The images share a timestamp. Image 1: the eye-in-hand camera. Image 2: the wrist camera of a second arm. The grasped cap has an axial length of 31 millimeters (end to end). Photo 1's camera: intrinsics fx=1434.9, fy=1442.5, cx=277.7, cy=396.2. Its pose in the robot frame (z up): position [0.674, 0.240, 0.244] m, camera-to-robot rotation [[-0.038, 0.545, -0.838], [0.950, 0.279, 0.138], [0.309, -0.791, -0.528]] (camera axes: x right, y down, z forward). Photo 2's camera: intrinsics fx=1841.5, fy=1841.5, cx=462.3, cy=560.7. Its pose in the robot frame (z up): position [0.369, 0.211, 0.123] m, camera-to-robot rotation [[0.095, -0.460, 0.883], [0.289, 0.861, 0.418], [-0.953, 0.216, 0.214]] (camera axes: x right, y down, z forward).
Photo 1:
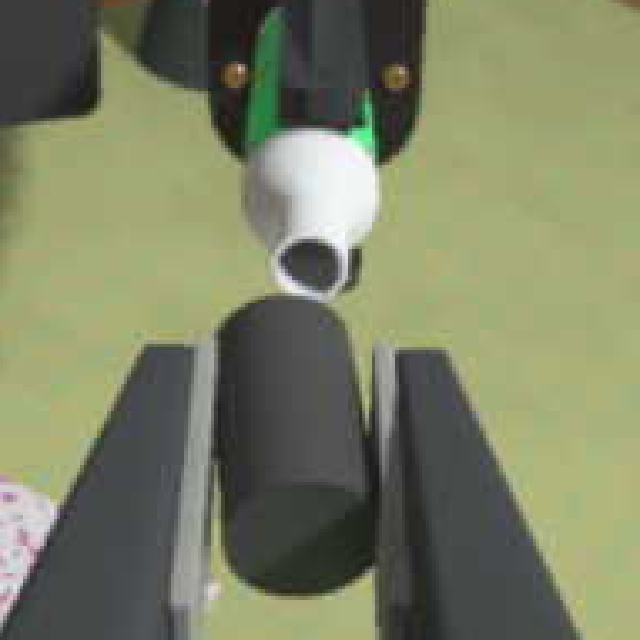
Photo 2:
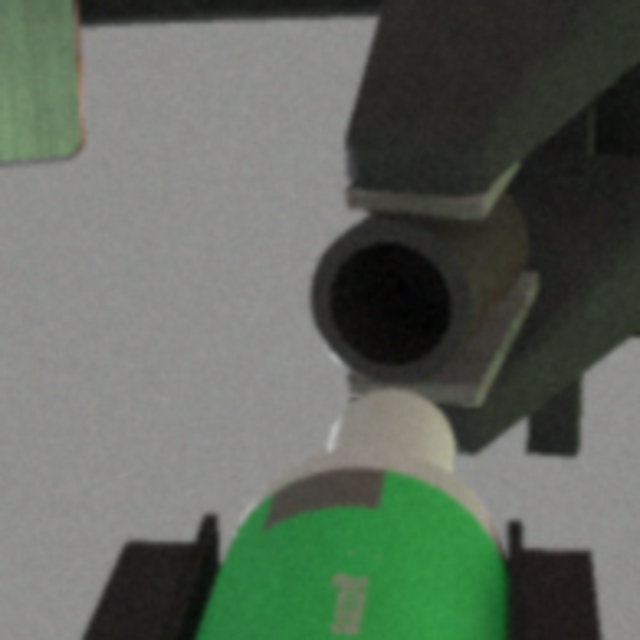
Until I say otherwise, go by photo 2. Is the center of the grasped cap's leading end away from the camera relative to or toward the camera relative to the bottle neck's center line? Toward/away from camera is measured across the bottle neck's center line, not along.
toward
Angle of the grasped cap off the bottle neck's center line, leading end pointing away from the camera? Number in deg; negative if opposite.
-3
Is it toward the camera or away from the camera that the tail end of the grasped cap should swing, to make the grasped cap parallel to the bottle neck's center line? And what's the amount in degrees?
toward, 3°
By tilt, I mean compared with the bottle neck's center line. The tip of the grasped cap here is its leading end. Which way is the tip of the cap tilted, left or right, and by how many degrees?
Left, 10 degrees
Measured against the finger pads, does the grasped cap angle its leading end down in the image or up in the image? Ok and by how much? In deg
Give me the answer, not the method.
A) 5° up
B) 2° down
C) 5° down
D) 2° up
A
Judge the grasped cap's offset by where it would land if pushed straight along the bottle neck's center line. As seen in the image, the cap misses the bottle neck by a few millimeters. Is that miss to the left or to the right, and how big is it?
To the left, 3 mm
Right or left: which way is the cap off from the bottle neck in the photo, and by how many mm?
Left, 3 mm
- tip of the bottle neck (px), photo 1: (309, 268)
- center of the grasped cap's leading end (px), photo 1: (281, 350)
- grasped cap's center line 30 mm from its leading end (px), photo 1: (303, 538)
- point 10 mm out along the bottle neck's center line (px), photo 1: (309, 302)
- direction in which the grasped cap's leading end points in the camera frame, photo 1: [-0.07, -0.63, 0.77]
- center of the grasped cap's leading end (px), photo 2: (390, 304)
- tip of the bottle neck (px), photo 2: (392, 446)
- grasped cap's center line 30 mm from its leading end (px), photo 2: (455, 243)
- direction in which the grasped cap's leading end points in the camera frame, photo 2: [-0.20, 0.35, -0.91]
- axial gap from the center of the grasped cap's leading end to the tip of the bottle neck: 27 mm
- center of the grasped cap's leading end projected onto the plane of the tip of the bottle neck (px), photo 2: (366, 409)
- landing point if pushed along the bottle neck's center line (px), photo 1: (285, 252)
